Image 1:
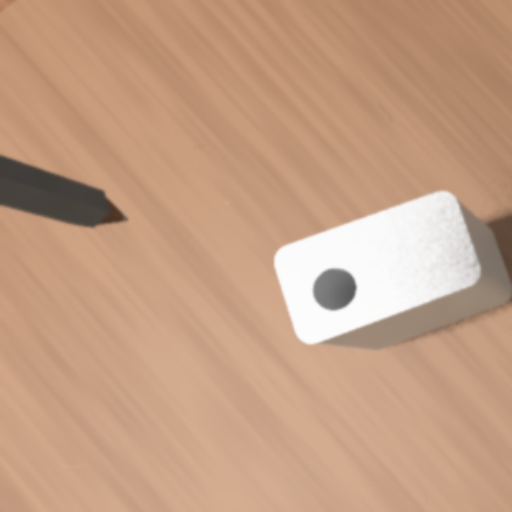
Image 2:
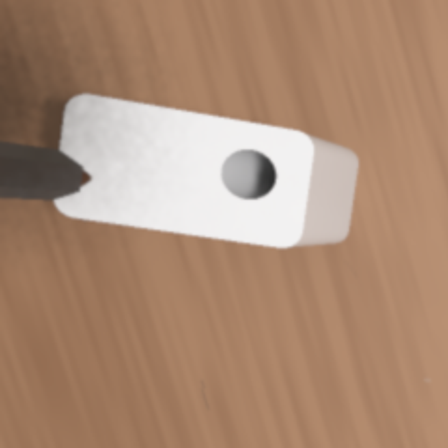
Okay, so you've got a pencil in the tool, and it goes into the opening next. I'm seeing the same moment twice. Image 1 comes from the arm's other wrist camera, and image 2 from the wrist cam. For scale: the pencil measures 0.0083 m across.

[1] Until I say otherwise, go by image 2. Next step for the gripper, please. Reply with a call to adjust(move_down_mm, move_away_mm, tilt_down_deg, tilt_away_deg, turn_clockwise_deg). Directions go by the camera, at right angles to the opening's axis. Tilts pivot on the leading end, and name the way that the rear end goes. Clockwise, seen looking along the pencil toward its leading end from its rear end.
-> adjust(-4.9, 3.2, 0, 0, 0)
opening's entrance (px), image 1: (334, 289)
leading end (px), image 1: (126, 219)
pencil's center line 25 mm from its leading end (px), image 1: (24, 188)
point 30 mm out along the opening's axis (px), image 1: (288, 275)
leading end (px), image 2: (90, 178)
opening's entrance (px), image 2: (249, 174)
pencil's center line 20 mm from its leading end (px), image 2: (21, 171)
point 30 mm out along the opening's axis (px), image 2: (204, 167)
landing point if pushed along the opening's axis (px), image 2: (260, 194)
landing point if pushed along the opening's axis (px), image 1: (319, 278)
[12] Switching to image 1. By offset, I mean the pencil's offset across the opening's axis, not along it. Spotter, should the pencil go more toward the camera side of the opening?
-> Yes
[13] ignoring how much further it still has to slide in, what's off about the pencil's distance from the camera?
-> it's too far
